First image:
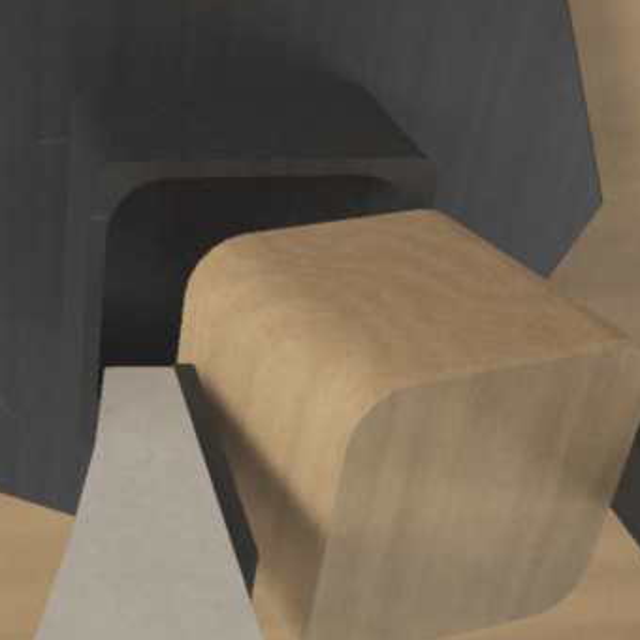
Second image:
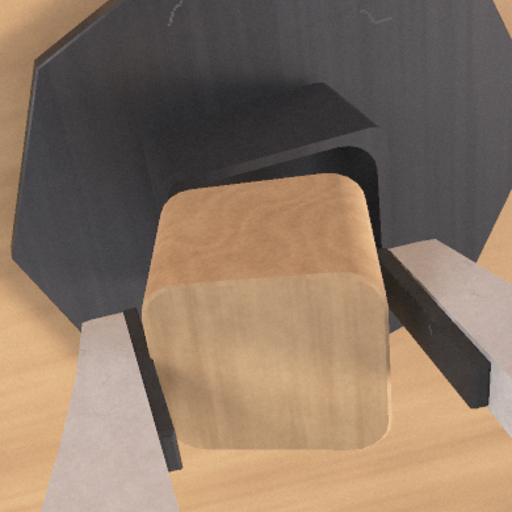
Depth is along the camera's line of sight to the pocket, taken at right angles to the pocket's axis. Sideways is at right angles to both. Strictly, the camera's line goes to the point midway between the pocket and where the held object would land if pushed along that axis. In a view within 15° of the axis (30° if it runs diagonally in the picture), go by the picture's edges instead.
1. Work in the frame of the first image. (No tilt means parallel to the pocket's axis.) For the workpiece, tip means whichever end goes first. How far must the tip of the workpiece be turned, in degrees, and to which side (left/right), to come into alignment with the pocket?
15 degrees, right
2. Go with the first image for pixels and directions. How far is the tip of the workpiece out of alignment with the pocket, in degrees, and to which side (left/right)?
15 degrees, left
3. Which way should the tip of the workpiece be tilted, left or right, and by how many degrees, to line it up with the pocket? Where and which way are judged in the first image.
Right, 15 degrees
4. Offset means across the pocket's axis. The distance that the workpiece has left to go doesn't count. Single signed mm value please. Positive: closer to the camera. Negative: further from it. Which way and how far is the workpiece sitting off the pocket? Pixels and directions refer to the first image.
-2.9
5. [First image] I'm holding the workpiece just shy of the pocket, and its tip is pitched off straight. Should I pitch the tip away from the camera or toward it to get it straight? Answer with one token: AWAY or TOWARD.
AWAY
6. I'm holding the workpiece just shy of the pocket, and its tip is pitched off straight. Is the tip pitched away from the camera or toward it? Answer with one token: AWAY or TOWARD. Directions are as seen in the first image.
TOWARD
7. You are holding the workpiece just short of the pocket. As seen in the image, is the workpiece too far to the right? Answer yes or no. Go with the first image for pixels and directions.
Yes
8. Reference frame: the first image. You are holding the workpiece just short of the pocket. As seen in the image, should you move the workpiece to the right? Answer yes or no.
No
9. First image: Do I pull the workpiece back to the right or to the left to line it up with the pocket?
left
